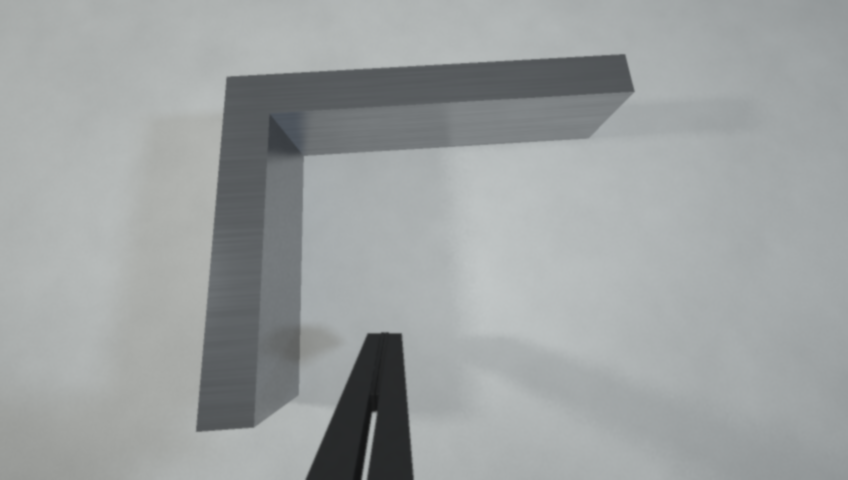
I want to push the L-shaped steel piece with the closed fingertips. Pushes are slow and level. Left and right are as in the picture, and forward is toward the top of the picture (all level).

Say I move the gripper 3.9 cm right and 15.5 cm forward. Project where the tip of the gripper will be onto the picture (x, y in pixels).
(470, 18)

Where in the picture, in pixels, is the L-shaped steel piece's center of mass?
(366, 167)

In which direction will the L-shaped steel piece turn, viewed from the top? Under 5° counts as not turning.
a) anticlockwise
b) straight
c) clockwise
a
